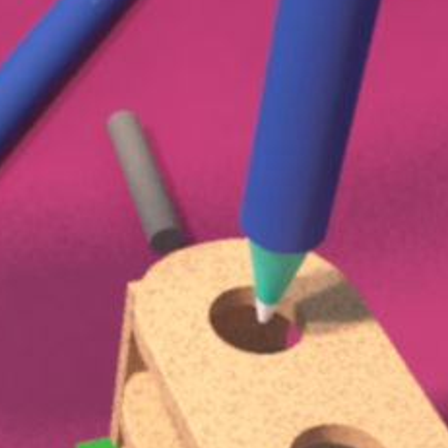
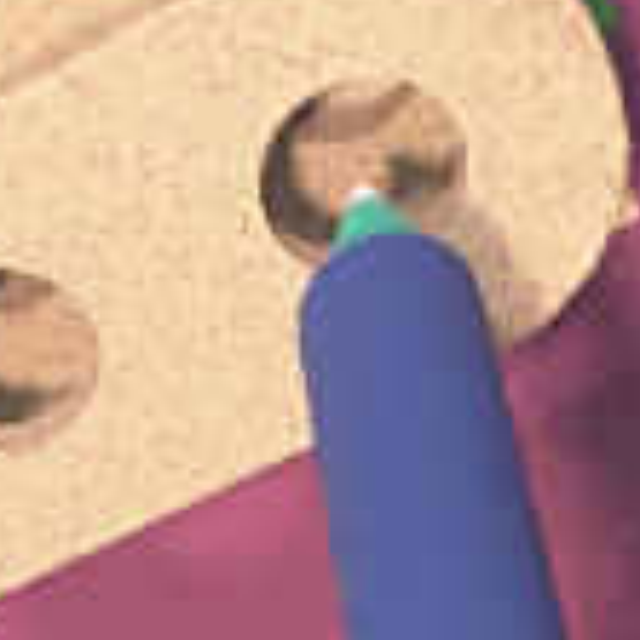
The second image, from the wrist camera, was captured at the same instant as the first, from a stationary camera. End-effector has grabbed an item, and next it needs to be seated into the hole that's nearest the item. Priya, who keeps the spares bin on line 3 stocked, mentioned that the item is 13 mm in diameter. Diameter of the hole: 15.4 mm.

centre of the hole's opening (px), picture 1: [257, 319]
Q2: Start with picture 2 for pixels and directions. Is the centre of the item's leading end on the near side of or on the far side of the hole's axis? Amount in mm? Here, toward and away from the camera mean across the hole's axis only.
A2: far side, 0.9 mm
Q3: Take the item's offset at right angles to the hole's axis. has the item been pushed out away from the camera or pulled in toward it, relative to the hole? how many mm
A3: pushed out away from the camera, 0.9 mm
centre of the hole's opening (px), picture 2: [363, 178]
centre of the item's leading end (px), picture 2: [363, 191]
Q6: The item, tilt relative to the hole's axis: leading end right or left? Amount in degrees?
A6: 0°
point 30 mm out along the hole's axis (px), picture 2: [409, 382]
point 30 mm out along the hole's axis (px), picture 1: [288, 166]
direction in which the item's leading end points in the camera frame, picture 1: [-0.12, 0.71, 0.70]
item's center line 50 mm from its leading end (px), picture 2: [438, 557]
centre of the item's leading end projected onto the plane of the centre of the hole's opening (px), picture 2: [362, 190]
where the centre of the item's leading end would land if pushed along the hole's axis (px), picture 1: [263, 320]
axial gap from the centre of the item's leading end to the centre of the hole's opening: 0.2 mm
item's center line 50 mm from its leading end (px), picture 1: [319, 48]
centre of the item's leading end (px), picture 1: [263, 319]
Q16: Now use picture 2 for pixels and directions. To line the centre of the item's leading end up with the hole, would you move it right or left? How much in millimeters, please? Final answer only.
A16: right, 0.2 mm
